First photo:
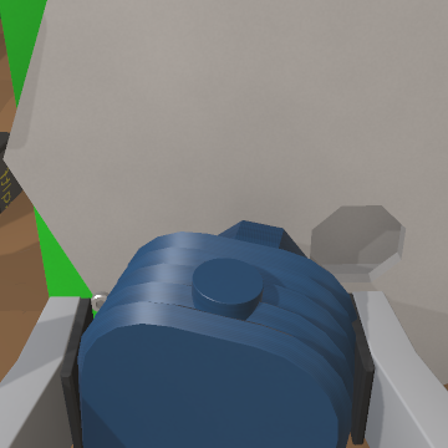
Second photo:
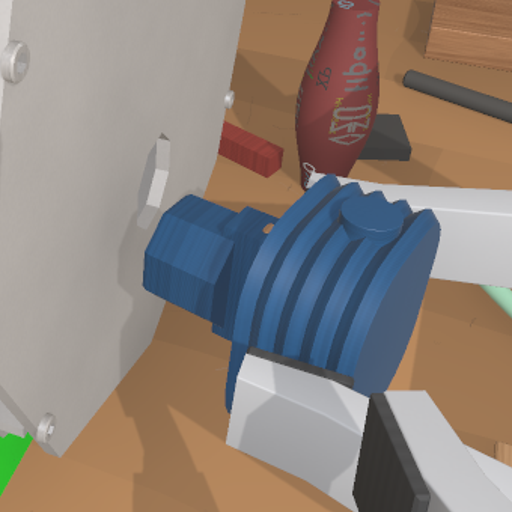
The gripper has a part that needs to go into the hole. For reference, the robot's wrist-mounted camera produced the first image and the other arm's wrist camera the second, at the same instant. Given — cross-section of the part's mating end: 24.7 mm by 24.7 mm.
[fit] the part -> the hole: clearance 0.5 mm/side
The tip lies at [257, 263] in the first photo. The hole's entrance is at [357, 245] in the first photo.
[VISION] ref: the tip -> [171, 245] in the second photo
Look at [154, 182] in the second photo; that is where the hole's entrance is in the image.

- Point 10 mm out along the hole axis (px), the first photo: [365, 267]
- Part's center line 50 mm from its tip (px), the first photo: [206, 426]
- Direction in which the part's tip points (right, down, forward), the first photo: [0.23, -0.41, 0.88]
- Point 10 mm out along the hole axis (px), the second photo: [189, 190]
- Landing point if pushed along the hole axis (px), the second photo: [115, 230]
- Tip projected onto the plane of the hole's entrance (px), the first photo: [254, 230]

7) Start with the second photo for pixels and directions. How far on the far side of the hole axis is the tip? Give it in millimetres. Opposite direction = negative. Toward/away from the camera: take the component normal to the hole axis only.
-25.2

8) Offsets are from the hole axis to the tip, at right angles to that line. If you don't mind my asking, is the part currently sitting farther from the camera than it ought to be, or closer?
closer

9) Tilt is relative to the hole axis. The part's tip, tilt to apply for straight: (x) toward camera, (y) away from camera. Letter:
x

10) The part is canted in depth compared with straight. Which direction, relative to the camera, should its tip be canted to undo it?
Toward the camera

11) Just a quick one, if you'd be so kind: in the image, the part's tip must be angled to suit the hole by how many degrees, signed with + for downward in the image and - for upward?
+8°
